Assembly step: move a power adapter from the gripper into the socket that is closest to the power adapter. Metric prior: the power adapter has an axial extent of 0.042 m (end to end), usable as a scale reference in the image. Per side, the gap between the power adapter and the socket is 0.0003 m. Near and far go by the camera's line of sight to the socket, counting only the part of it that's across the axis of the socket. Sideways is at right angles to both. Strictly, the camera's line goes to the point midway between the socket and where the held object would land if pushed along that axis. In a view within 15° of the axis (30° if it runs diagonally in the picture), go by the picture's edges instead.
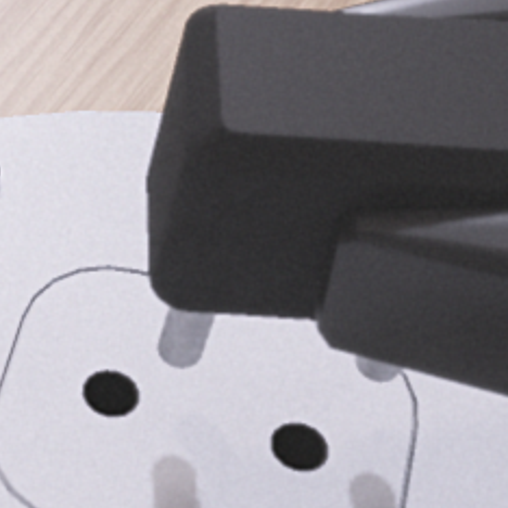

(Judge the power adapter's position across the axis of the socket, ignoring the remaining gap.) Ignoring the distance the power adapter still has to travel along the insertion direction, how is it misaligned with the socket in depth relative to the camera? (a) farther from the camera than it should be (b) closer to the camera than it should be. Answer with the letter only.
a

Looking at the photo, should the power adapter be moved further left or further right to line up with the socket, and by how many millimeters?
Further left, 4 mm

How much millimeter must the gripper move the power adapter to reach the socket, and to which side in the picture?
4 mm to the left

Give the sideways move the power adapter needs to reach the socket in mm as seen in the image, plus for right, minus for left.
-4 mm

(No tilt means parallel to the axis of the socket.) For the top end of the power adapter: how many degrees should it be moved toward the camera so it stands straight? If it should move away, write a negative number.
-4°

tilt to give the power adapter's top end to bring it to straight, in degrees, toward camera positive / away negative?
-4°

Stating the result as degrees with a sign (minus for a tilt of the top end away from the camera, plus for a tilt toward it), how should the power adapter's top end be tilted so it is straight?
-4°

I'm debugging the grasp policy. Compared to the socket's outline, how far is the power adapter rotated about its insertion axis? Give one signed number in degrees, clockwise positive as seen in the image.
-14°
